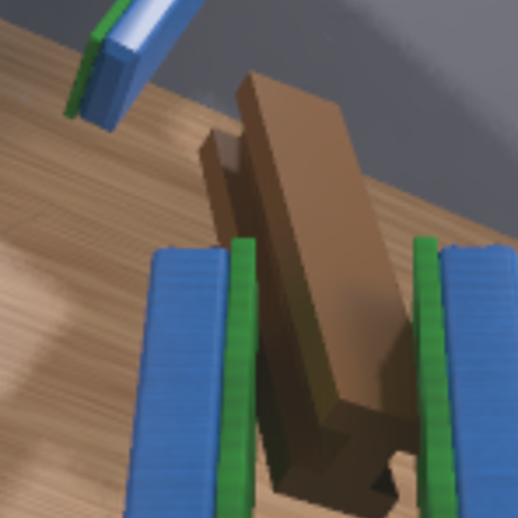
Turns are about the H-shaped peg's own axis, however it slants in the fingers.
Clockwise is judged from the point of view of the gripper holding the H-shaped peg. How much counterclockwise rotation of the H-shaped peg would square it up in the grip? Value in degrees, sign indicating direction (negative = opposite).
32
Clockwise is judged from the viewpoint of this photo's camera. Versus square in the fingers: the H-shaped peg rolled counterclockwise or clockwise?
clockwise
